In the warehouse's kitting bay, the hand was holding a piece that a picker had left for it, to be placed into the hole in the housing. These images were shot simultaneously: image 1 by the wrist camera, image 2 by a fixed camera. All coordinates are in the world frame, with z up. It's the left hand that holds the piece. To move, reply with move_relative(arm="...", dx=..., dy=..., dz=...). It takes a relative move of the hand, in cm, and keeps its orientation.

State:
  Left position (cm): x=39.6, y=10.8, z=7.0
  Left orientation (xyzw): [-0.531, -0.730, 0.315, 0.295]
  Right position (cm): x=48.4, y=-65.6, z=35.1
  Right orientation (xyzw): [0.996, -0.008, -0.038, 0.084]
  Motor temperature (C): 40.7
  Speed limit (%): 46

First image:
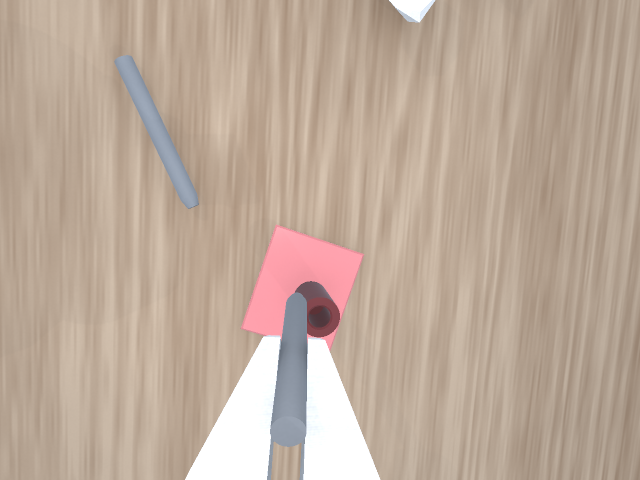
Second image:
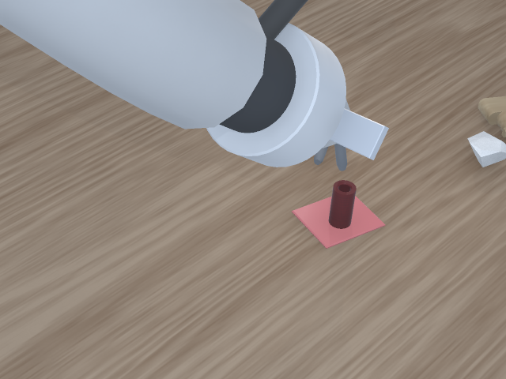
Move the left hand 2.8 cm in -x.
move_relative(arm="left", dx=-2.8, dy=0.0, dz=0.0)
